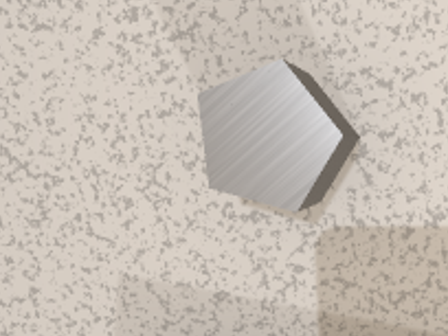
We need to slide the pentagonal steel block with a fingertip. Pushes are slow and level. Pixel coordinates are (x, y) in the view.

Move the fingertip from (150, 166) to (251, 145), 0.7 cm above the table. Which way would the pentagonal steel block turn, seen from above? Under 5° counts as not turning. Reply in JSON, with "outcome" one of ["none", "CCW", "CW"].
{"outcome": "none"}
